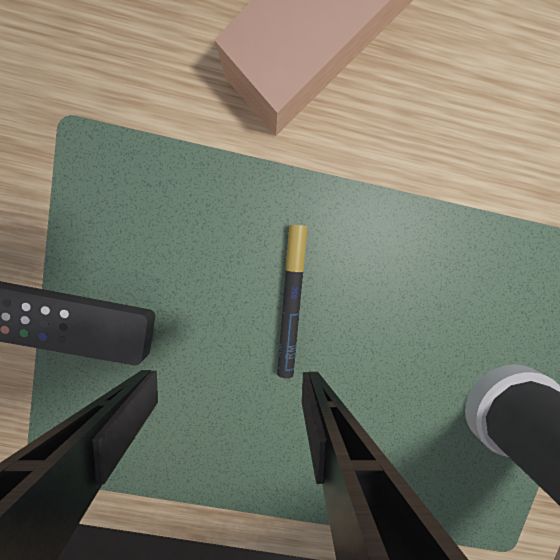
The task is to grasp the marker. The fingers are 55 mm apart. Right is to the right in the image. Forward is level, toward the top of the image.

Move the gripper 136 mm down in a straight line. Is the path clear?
Yes.
